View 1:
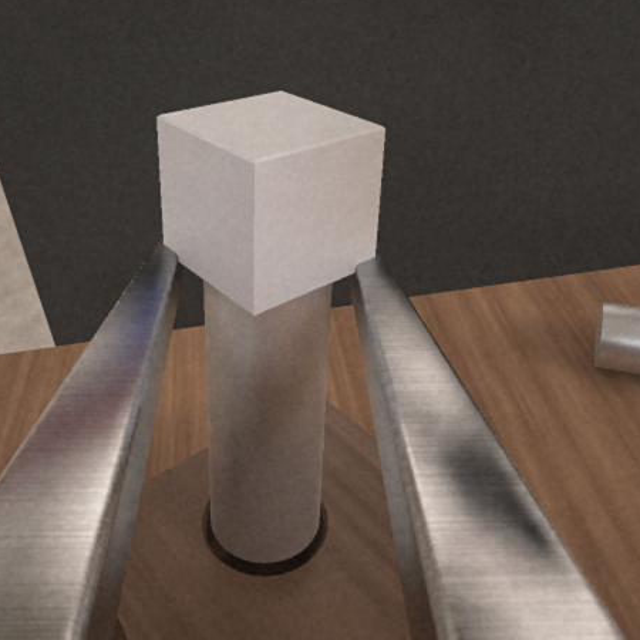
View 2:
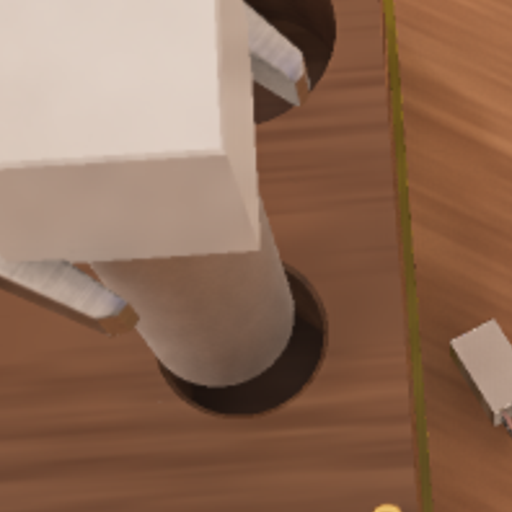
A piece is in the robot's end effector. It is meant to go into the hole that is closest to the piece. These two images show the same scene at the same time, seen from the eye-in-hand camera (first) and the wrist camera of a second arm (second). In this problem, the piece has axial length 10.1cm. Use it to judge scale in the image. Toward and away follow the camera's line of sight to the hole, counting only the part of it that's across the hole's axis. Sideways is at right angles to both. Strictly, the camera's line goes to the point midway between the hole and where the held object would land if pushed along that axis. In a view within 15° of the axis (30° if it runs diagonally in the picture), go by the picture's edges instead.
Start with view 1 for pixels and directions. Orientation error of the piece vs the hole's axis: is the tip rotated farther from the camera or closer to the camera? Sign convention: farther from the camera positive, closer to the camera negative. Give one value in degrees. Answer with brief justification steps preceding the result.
Tip at [265, 515]
50 mm back along its center line: [267, 345]
If it were straight, that would be at [267, 349]
The difference has a component of 4.6 px farther from the camera
At about 2.89 px/mm, that's 4.6 / 2.89 = 1.6 mm
Its tail end leans asin(1.6 / 50) = 2° that way, so its tip points closer to the camera
Answer: -2

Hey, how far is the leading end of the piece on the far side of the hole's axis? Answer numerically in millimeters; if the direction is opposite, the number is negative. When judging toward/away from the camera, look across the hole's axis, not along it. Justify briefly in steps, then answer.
View 1: tip at [265, 515], hole at [265, 519]
View 2: tip at [219, 314], hole at [241, 334]
Let g be the gap along the axis, d the offset away from view 1's camera, and s the offset to the right in view 1
s ≈ 0.0 mm
In view 1 it looks 0.8 mm out along the axis: 0.65 g + 0.76 d = 0.8
In view 2 it looks 5.0 mm out along the axis: 0.34 g - 0.84 d - 0.43 s = 5.0
Solving: g = 5.6 mm, d = -3.7 mm
Answer: -3.7

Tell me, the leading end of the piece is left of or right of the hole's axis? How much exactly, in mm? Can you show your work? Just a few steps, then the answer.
Tip at [265, 515], hole at [265, 519]
Gap along the axis ≈ 5.6 mm
Pushed straight in, it lands at [265, 532]
Its miss has a component of 0.2 px right
Scale that way ≈ 4.01 px/mm
Offset = 0.2 / 4.01 = 0.0 mm
Answer: 0.0 mm
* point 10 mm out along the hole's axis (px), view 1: [265, 490]
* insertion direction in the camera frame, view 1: [-0.03, 0.90, 0.44]
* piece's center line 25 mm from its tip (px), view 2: [195, 267]
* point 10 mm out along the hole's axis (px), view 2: [232, 317]
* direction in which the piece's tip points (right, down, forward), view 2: [-0.03, 0.22, 0.97]
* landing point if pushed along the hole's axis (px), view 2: [224, 324]
